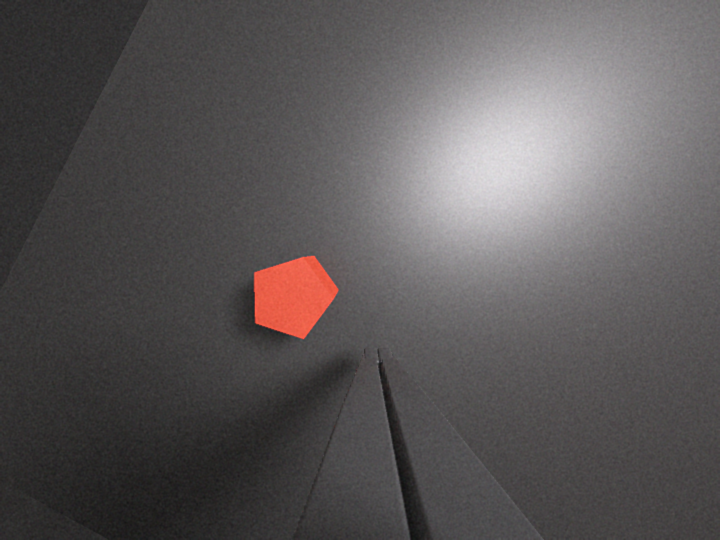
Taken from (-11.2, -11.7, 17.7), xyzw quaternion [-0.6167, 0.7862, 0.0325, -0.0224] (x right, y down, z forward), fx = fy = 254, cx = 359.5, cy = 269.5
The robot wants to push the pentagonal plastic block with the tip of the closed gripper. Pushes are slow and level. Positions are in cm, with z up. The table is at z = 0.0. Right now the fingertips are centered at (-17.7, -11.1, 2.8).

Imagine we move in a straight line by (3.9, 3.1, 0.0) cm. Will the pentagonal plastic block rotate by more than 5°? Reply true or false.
false
